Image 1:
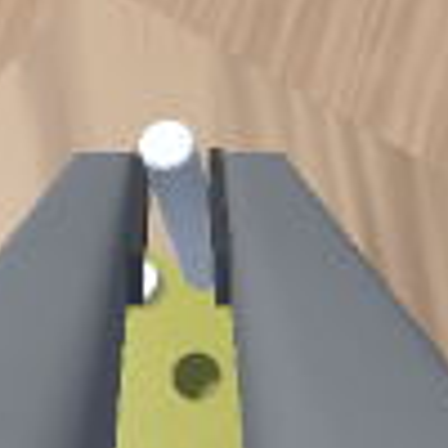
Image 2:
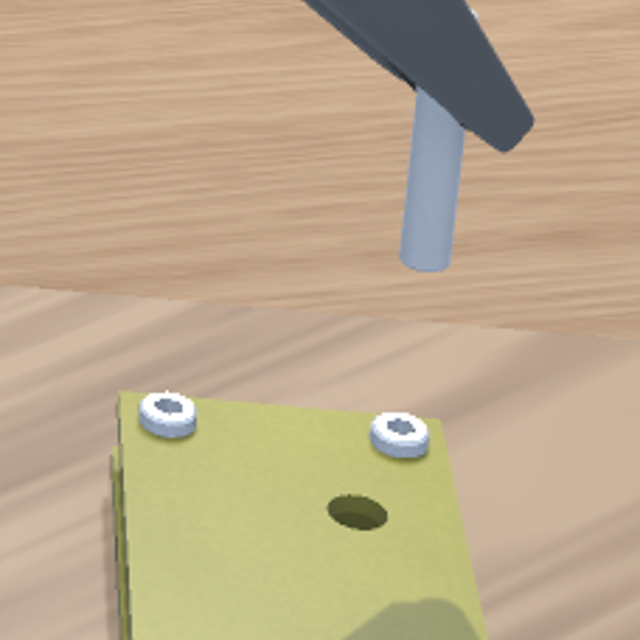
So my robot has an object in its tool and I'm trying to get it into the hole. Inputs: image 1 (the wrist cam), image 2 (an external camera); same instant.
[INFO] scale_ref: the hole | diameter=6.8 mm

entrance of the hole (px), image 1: (196, 376)
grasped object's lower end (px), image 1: (205, 269)
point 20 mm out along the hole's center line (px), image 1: (186, 325)
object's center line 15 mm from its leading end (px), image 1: (187, 210)
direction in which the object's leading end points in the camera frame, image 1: [0.14, 0.53, 0.84]
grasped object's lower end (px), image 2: (424, 262)
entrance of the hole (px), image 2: (357, 512)
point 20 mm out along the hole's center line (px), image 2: (378, 360)
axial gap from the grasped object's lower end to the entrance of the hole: 33.6 mm
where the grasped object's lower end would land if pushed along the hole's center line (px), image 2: (386, 523)
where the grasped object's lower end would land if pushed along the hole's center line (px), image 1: (219, 364)

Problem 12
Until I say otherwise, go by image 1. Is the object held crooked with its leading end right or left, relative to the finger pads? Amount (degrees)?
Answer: 8.3° right

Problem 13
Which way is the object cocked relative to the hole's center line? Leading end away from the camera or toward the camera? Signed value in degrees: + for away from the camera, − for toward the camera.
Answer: -2.6

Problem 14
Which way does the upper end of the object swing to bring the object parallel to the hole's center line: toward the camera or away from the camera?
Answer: toward

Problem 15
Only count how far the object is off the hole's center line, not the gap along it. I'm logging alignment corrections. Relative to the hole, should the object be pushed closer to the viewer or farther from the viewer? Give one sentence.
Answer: It should be pushed closer to the viewer.

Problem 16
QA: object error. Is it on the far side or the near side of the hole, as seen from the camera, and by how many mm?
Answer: Far side, 1.1 mm

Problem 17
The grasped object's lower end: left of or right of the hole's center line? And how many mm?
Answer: 3.3 mm right

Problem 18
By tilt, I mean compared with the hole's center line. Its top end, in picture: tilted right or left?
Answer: left

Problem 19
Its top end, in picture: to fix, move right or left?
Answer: right
